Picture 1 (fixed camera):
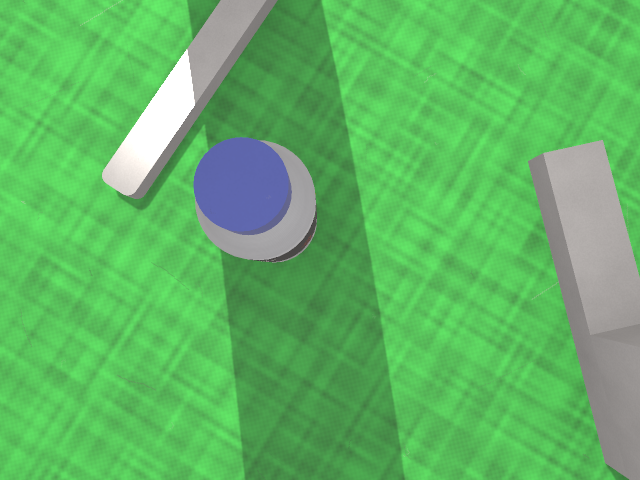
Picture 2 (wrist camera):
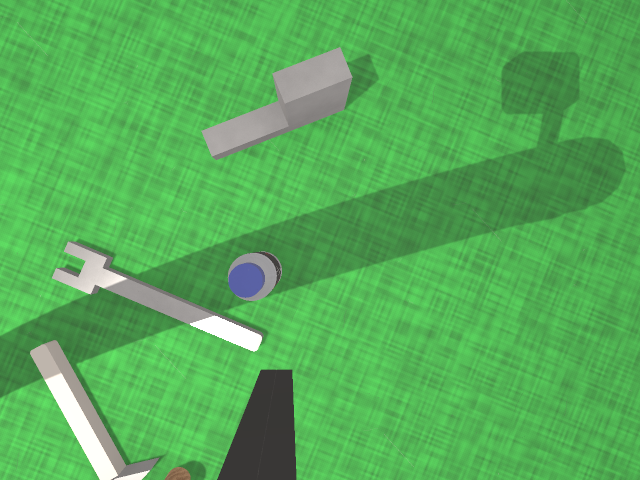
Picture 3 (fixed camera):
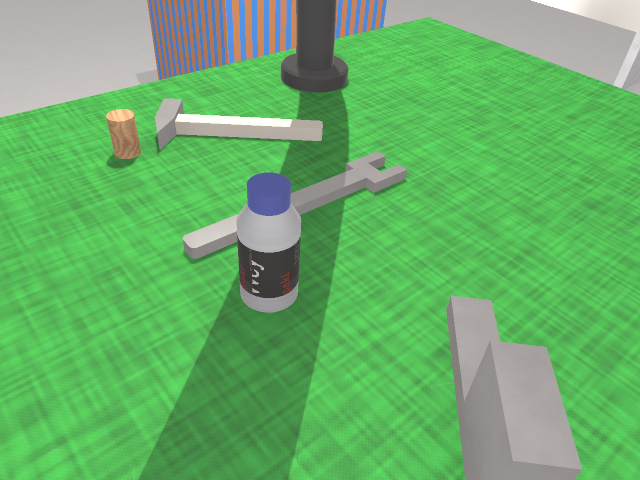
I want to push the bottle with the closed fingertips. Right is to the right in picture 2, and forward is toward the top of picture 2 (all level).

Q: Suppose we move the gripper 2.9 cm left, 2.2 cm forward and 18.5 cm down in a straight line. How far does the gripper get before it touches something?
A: About 14.7 cm
